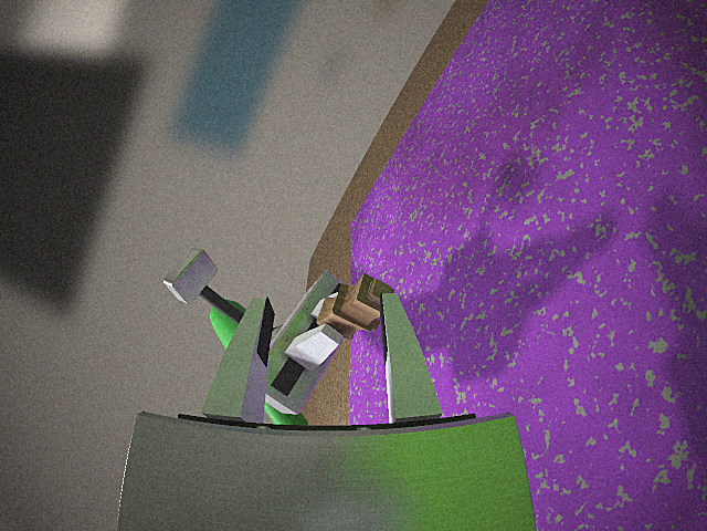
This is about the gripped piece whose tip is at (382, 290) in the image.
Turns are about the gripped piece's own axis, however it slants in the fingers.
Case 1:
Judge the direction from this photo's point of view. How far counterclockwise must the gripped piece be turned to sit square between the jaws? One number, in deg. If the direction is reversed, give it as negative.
-12
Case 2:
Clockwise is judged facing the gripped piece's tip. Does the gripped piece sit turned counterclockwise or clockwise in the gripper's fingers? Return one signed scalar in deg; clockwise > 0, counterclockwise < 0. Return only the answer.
-12
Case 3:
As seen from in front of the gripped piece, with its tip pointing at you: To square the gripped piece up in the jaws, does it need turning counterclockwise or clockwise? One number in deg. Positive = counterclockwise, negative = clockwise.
-12
